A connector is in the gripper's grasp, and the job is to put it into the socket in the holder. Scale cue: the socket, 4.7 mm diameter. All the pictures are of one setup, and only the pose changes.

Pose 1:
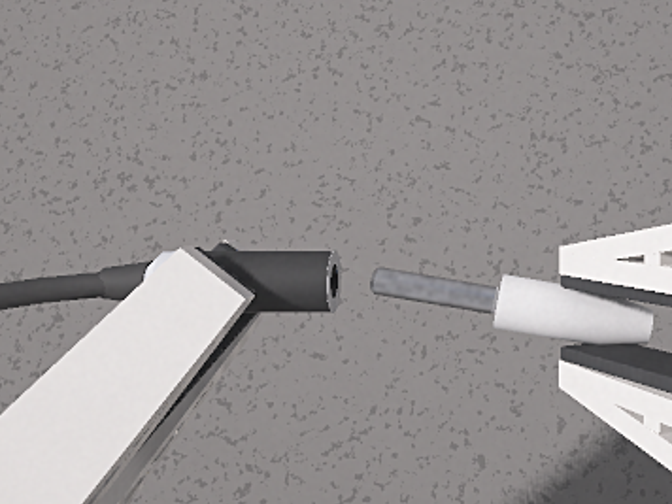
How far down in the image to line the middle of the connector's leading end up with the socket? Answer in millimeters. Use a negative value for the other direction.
0
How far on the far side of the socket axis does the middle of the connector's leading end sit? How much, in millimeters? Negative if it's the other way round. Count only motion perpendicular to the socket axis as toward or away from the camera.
2
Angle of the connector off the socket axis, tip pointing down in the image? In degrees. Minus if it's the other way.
-10
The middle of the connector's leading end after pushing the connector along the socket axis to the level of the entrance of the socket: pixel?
(336, 280)
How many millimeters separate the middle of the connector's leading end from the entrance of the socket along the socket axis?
5 mm

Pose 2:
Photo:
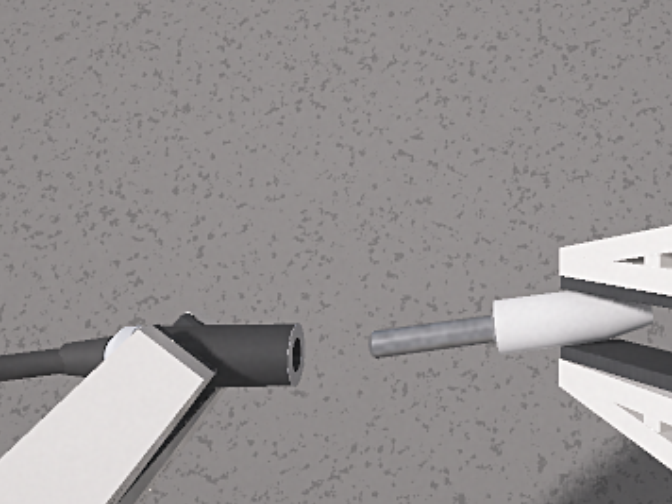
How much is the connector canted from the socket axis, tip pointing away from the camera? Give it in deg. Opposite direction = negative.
2
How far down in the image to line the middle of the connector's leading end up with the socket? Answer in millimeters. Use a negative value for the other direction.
1
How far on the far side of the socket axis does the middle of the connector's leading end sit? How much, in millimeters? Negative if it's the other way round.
2
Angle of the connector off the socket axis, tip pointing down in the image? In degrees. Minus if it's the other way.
7
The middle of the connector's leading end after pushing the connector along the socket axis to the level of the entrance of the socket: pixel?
(299, 346)
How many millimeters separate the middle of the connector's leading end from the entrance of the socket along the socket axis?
10 mm

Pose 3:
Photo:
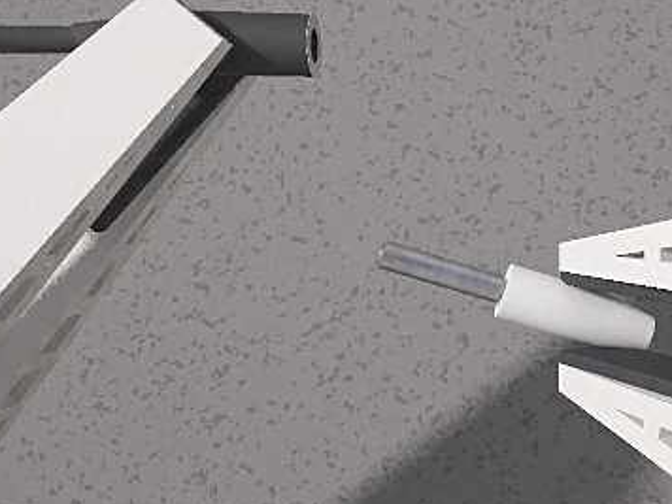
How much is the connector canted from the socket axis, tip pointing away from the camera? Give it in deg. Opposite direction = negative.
-5
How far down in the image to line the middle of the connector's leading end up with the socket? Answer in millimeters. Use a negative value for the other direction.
-28
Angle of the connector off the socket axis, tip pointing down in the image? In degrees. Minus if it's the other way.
-18
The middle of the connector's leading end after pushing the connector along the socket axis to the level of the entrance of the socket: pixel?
(313, 253)
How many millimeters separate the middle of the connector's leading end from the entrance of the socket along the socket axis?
9 mm
